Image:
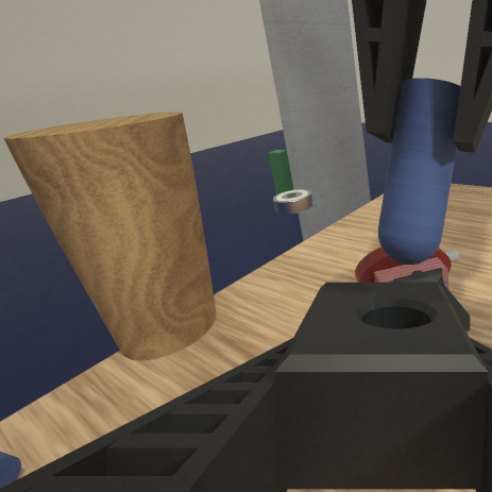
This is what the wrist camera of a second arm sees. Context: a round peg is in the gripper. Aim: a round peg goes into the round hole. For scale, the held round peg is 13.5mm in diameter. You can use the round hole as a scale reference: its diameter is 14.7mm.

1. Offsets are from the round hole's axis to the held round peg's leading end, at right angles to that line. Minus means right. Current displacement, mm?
-1.8 mm
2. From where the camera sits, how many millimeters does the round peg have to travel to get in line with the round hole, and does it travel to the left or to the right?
1.8 mm, to the left
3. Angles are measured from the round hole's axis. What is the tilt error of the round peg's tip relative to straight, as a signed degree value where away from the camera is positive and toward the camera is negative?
-2°
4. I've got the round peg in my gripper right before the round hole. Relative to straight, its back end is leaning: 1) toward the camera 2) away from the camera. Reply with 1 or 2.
2
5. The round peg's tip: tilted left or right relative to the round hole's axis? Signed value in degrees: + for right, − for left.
-9
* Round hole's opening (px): (396, 312)
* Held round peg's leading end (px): (404, 263)
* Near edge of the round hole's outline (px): (395, 325)
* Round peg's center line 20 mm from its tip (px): (420, 169)
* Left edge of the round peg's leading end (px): (398, 262)
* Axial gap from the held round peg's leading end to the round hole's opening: 10.7 mm
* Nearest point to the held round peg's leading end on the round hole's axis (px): (396, 262)
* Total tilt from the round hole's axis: 9 degrees
